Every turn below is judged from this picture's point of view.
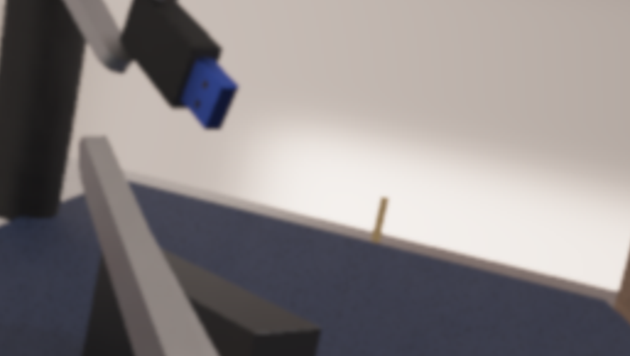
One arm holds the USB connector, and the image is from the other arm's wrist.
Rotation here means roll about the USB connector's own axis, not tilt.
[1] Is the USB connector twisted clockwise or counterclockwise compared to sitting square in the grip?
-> counterclockwise
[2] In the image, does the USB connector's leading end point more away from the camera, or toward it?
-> toward
